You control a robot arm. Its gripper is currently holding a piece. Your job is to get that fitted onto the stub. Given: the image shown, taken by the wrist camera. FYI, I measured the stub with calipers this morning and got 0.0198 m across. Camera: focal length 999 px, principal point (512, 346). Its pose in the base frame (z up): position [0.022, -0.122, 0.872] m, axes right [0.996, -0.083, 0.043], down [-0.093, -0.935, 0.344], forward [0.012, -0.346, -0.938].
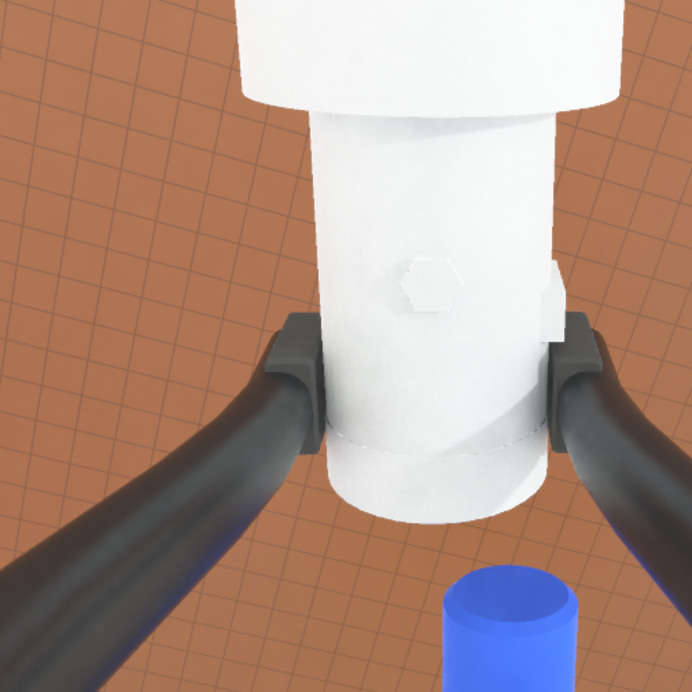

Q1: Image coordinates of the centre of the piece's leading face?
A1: (438, 467)
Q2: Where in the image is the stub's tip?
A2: (510, 592)
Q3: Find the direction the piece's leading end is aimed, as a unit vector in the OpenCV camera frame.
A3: [-0.02, 0.93, 0.36]
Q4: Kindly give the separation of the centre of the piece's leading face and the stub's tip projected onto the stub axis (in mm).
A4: 22.3 mm
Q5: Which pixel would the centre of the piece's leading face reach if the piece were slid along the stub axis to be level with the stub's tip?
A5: (437, 618)
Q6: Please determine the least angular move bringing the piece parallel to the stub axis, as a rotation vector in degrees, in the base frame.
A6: [-7, 1, -1]
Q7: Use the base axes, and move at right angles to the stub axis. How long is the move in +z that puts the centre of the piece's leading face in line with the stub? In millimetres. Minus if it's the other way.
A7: -7.3
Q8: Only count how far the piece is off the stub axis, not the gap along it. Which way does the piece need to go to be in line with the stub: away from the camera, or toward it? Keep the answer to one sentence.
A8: It needs to go away from the camera.
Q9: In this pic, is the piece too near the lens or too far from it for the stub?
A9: Too near
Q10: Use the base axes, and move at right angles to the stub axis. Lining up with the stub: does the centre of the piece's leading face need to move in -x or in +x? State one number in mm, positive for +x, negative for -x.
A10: 10.4
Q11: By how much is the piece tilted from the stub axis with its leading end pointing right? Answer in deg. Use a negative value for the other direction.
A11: 1
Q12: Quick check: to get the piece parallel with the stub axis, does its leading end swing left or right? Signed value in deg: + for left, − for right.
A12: 1
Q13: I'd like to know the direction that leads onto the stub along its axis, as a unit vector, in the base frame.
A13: [-0.11, -0.99, 0.09]
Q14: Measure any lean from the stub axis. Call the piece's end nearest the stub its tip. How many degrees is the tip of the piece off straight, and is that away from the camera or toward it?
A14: 7°, away from the camera
